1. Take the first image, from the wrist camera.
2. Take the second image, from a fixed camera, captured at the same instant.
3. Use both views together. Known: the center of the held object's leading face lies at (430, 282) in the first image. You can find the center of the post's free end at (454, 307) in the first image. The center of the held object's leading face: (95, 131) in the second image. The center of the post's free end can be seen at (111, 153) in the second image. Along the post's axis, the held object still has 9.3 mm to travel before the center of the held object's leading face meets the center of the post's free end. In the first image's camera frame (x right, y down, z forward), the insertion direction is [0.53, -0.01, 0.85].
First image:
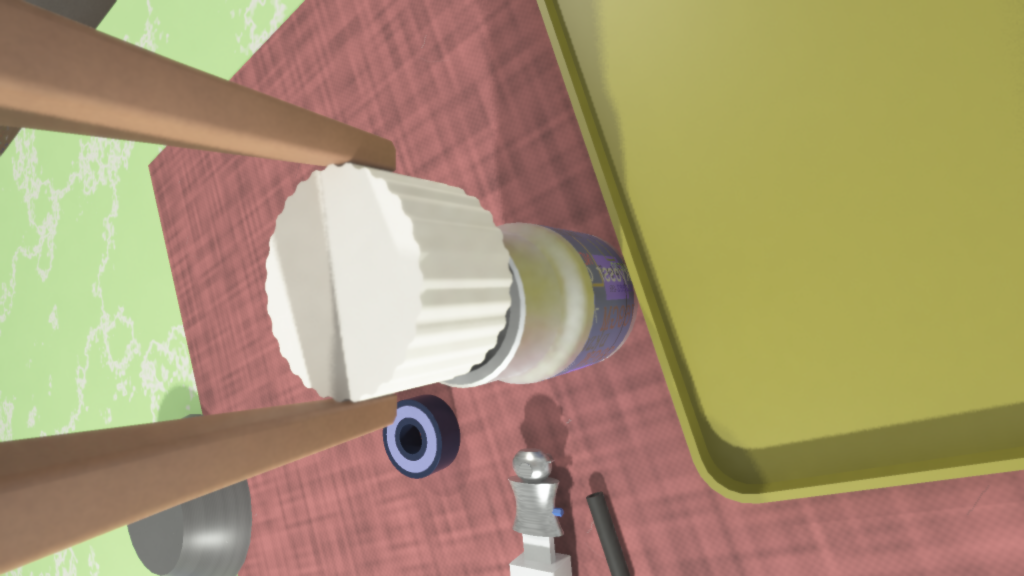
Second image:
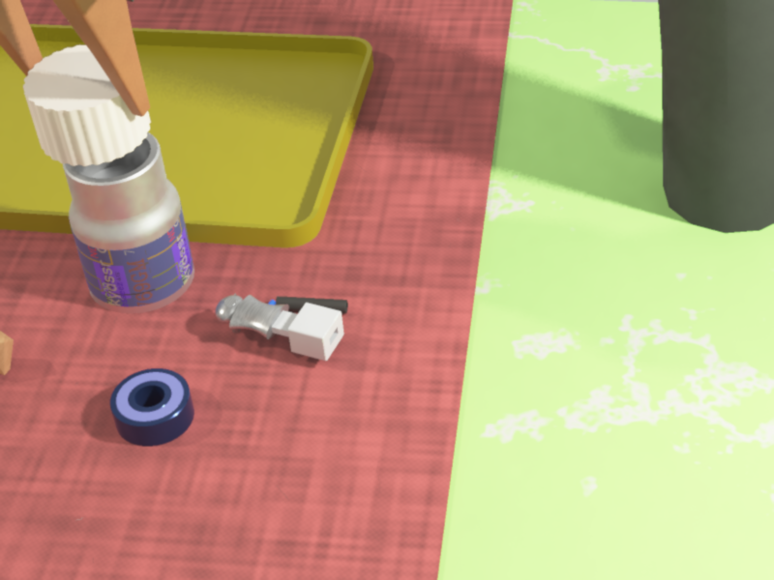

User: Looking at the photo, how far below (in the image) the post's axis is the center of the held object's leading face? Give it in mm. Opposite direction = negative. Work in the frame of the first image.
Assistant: -6.2

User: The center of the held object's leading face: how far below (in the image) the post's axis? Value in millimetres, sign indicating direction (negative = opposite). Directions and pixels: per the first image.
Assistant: -6.2

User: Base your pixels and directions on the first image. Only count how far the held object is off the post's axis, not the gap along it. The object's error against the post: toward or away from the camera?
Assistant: Toward

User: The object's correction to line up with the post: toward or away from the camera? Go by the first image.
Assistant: Away

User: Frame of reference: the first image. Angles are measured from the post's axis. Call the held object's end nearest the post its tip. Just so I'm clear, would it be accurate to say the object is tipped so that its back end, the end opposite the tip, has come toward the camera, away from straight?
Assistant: No

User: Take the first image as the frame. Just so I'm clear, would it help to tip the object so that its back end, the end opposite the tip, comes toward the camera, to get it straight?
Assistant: Yes
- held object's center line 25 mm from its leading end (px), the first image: (343, 283)
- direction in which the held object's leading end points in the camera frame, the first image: [0.55, -0.02, 0.83]
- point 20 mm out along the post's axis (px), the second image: (101, 113)
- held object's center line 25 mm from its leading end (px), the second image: (81, 80)
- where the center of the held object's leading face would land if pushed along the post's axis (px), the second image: (100, 149)
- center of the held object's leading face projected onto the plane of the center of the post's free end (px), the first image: (455, 282)
